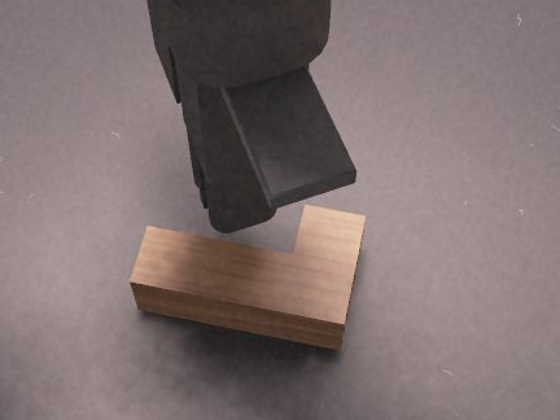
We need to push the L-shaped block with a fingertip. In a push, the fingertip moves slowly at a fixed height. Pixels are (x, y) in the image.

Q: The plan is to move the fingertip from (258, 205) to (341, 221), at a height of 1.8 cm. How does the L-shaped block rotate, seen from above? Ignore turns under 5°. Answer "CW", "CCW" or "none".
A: CW

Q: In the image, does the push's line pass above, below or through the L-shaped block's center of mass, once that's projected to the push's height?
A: Above it

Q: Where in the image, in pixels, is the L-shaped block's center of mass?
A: (262, 280)

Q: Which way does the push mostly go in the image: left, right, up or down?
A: right
